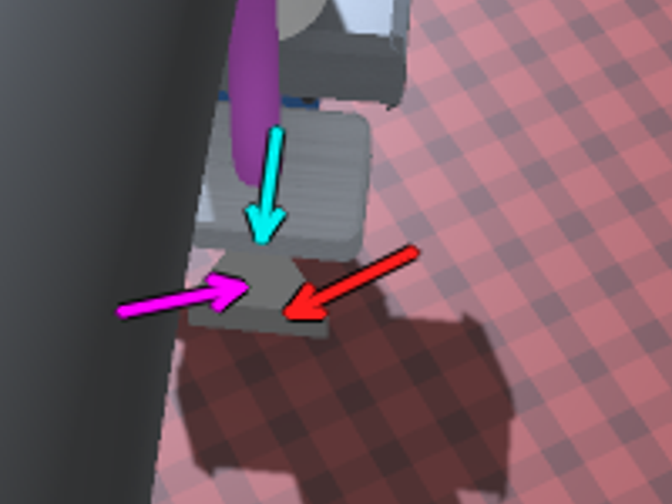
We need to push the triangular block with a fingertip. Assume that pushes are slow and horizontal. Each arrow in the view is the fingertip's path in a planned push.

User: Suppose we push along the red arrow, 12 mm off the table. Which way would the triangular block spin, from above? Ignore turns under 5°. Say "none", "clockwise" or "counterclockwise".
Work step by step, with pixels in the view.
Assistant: The push goes from [412, 252] to [291, 312].
In the view, it goes mostly left.
The center of mass is at [258, 286]. Projected to the push's height, it's at [257, 281].
The push's line passes below the center of mass.
Pushing left, below the center of mass, turns it clockwise.
Answer: clockwise
